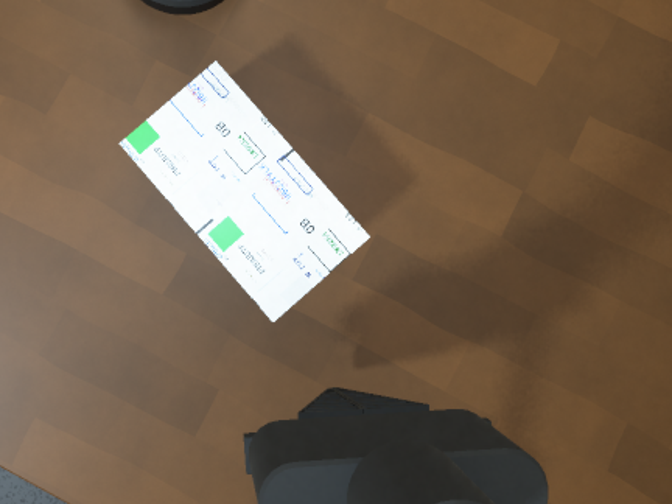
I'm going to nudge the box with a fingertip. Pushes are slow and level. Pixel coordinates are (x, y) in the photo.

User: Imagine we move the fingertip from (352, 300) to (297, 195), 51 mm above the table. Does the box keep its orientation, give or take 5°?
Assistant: No
